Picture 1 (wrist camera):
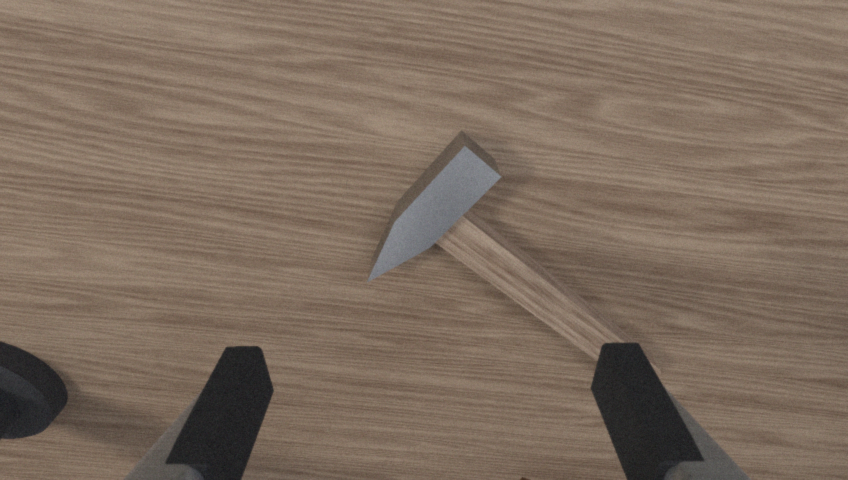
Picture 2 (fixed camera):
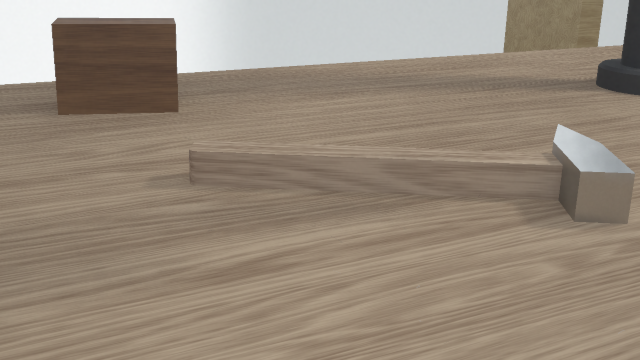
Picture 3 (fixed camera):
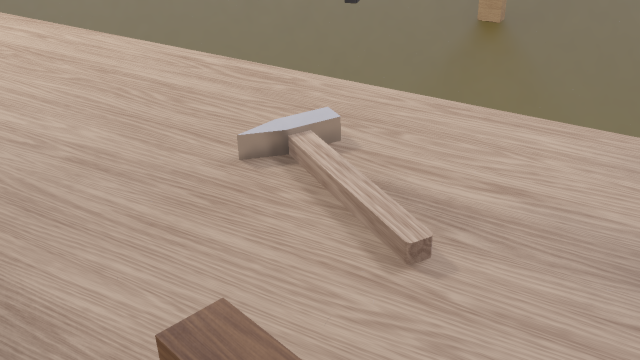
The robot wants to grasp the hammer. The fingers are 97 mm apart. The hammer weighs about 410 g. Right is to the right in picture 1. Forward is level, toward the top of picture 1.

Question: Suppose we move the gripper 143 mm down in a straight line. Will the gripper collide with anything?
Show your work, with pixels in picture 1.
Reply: Path of the gripper's tip: (431, 368) to (428, 178)
Height above the table: 137 mm to -7 mm
After 137 mm, a finger hits the table at (534, 166).
Answer: Yes.
